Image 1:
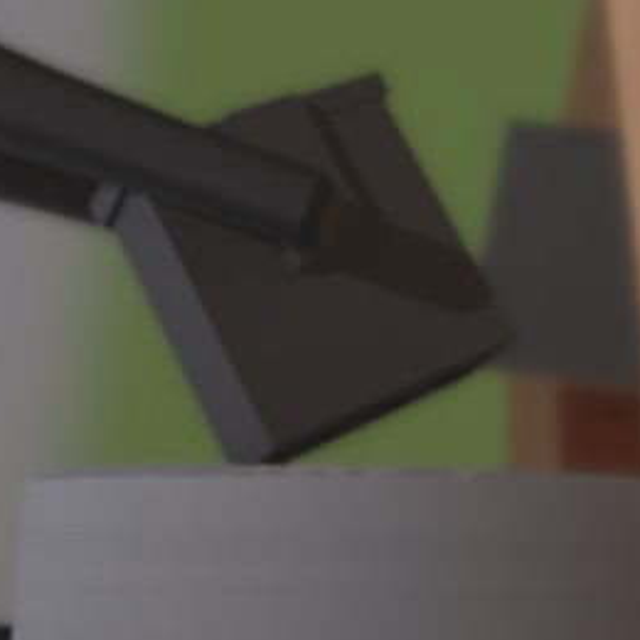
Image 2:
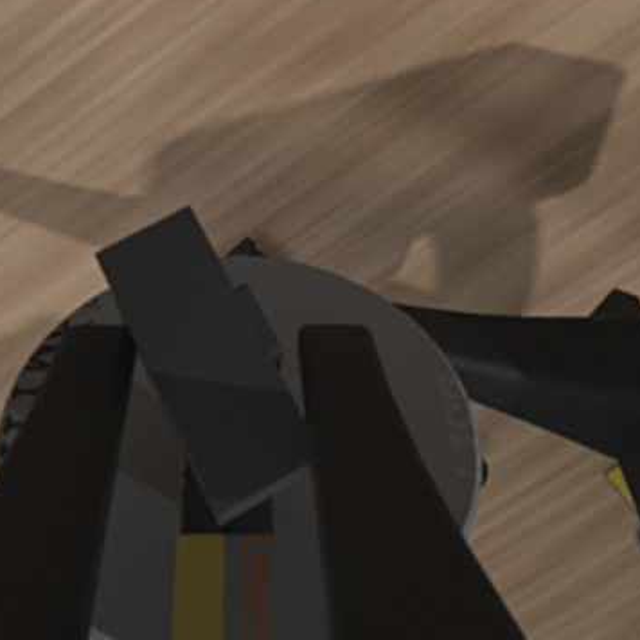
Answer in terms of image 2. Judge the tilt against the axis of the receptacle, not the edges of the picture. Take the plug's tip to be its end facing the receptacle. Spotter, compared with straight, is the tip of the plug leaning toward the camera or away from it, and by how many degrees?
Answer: Away from the camera, 30°
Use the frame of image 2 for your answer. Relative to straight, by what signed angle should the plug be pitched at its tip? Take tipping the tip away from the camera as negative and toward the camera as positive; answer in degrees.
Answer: +30°
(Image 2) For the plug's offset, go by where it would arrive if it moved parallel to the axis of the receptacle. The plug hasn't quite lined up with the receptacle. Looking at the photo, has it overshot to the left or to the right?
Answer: It has overshot to the left.
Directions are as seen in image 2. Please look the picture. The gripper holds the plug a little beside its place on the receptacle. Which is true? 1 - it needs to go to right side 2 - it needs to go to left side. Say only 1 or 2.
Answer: 1
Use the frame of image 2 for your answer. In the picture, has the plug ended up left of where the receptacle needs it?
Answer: Yes
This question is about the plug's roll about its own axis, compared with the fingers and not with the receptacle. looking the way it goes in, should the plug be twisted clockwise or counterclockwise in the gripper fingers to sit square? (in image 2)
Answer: clockwise
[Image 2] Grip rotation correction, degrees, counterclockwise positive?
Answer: -28°
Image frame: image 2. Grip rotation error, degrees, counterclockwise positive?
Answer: +28°
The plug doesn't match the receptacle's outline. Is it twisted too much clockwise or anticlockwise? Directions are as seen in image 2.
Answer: anticlockwise
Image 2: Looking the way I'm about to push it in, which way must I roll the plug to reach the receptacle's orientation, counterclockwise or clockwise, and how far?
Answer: Clockwise, 28°.
